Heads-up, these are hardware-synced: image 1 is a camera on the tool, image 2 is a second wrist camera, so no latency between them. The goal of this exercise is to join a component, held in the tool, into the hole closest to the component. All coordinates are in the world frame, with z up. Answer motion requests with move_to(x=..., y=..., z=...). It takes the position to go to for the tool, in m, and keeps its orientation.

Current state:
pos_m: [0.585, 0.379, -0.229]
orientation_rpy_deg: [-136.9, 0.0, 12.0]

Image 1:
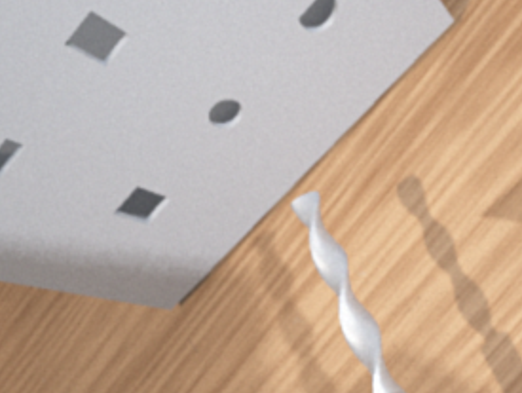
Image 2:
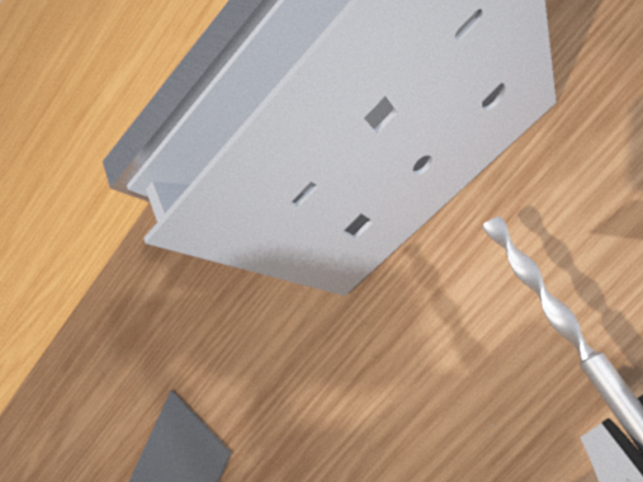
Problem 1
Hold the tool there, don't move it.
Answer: move_to(x=0.585, y=0.379, z=-0.229)
